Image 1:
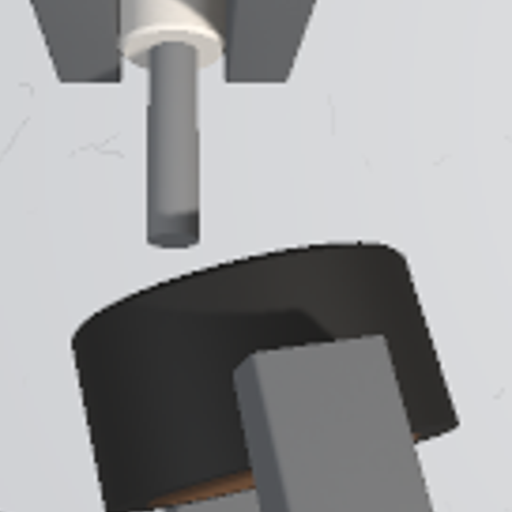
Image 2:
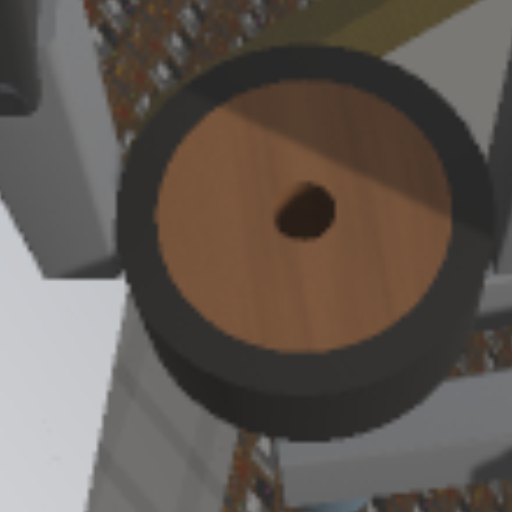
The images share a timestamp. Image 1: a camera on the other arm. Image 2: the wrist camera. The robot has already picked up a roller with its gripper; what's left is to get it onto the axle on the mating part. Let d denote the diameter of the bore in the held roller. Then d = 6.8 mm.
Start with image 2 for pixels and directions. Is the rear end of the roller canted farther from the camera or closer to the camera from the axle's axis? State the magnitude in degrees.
closer, 14°
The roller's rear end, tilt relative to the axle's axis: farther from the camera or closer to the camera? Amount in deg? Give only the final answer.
closer, 14°
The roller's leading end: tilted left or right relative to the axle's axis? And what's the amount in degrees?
0°
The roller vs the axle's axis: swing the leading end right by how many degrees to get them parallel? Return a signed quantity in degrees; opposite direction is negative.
0
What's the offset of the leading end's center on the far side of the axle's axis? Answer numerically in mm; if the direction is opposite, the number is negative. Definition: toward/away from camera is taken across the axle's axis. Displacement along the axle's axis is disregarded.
-7.7
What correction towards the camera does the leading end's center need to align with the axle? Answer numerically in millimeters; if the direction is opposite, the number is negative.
-7.7
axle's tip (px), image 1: (173, 241)
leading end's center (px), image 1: (237, 298)
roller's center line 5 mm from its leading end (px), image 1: (248, 340)
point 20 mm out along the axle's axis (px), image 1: (173, 413)
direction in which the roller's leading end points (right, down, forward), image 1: [-0.22, -0.89, 0.40]
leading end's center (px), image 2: (309, 277)
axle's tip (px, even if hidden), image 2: (311, 255)
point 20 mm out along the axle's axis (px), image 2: (302, 155)
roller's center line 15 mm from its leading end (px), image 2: (305, 228)
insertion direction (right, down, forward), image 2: [0.07, 0.58, 0.81]
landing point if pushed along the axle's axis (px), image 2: (311, 307)
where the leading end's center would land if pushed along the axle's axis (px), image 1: (236, 244)
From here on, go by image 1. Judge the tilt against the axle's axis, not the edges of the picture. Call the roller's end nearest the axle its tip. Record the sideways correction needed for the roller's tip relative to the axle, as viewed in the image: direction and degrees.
Right, 13°
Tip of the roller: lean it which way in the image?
Right
